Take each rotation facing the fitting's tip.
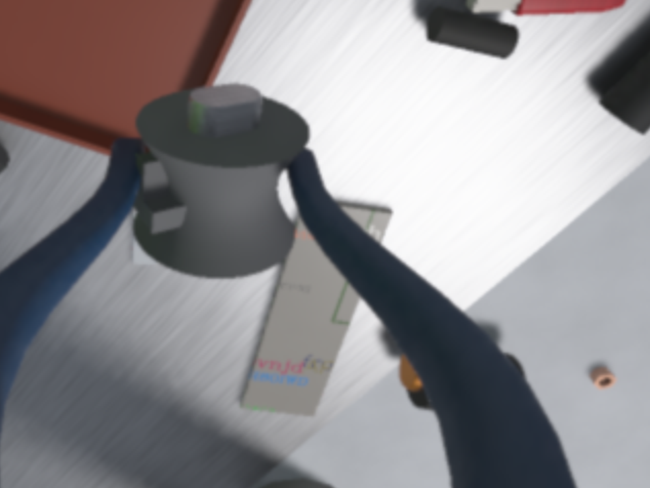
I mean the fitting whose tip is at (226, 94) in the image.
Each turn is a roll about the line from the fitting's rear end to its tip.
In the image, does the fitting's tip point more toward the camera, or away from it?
toward
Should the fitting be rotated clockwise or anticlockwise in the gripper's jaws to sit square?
clockwise
